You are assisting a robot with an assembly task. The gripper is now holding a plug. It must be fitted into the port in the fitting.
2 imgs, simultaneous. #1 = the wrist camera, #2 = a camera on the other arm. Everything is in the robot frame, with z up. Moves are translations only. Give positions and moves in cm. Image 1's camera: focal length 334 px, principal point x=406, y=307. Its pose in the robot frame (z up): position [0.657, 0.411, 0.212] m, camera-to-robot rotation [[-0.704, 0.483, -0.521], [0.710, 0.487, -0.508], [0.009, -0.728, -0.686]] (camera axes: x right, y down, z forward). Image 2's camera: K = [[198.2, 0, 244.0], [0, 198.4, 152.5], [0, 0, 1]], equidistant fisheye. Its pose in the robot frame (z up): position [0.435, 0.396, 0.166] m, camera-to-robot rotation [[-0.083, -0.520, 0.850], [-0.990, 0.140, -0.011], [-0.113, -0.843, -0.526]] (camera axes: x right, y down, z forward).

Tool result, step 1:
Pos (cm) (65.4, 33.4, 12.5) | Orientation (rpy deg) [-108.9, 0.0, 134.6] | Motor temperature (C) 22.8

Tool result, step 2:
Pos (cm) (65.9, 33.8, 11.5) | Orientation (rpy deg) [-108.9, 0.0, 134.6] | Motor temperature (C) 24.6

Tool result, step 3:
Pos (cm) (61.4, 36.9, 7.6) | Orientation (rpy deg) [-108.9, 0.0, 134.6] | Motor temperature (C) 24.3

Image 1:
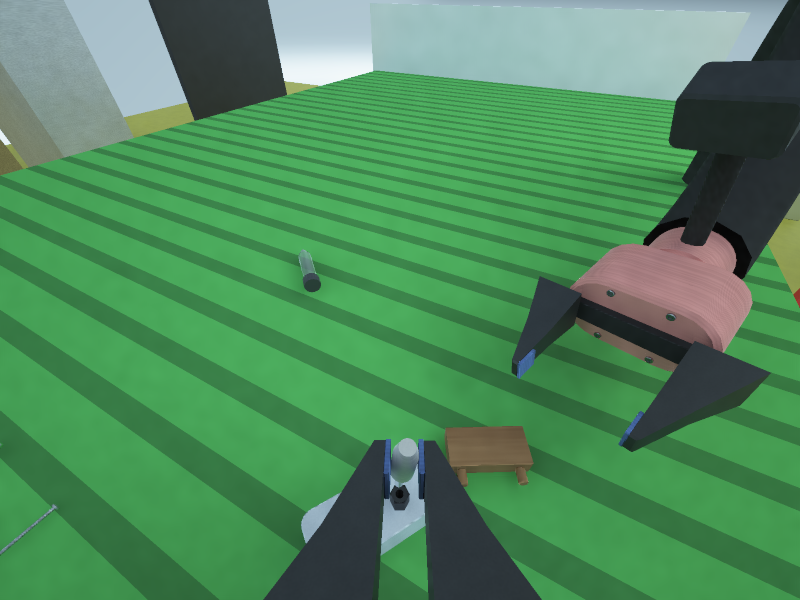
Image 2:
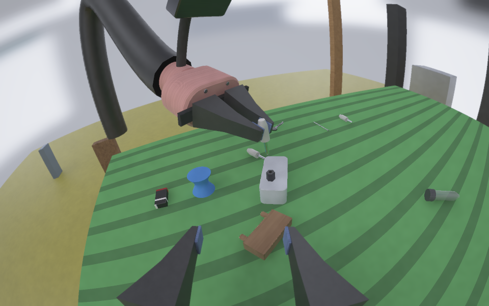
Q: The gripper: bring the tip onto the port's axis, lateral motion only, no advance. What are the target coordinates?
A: (61.2, 36.7, 7.6)

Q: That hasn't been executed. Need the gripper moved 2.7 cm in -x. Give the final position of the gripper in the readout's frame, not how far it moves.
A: (58.7, 36.9, 7.6)
